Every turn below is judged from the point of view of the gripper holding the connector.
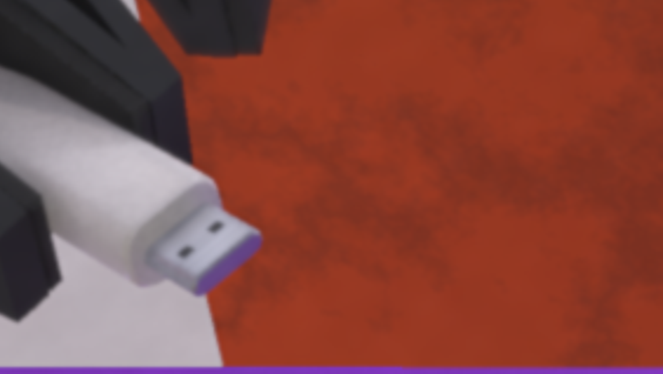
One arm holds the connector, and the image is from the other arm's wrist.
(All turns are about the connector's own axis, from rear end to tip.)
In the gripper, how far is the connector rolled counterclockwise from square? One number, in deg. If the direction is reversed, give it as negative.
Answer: 5
